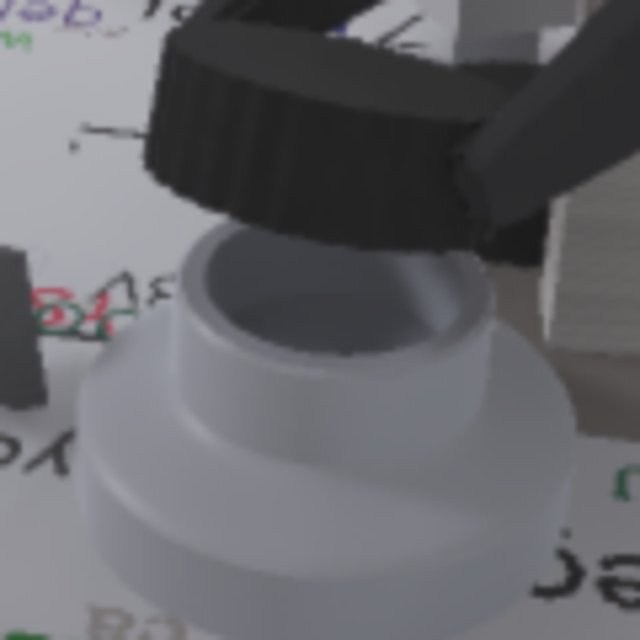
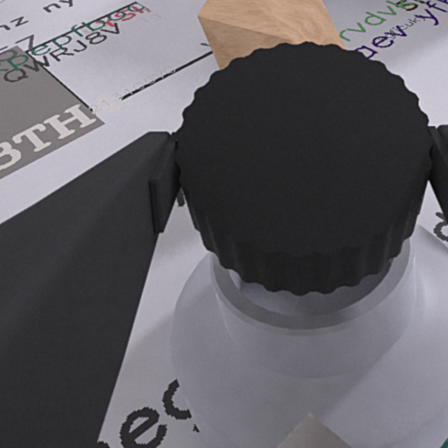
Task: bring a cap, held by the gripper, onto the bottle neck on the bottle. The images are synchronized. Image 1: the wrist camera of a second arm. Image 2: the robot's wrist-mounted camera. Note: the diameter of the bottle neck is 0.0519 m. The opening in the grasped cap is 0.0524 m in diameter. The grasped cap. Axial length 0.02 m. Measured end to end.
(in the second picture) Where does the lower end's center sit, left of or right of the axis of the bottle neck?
right

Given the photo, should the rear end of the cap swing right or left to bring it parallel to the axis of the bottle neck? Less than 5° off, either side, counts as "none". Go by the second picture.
none

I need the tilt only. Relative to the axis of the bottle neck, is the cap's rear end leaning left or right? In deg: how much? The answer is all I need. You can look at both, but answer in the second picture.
4° right

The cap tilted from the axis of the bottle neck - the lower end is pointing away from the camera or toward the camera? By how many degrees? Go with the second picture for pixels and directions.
18° away

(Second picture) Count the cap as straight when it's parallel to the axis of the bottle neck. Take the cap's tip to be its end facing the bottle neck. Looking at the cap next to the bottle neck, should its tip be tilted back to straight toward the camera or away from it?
Its tip should be tilted back toward the camera.

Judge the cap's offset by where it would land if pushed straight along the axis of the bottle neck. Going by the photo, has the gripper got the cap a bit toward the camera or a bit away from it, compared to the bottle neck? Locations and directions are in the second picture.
A bit away from the camera, 3.9 mm.

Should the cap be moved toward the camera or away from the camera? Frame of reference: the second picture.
toward the camera
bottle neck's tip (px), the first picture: [335, 279]
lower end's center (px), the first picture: [319, 192]
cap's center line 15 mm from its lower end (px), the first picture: [338, 100]
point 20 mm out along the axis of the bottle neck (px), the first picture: [342, 172]
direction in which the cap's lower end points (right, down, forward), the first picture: [-0.20, 0.95, 0.24]
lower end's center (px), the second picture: [304, 184]
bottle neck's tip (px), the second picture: [310, 245]
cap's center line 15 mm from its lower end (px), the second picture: [303, 150]
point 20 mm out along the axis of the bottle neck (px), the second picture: [300, 187]
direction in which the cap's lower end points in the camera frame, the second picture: [0.02, 0.58, 0.81]
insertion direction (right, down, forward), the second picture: [0.12, 0.79, 0.60]
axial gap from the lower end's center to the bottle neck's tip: 17.3 mm
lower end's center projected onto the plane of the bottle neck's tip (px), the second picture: [312, 233]
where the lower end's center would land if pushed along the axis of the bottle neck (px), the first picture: [314, 285]
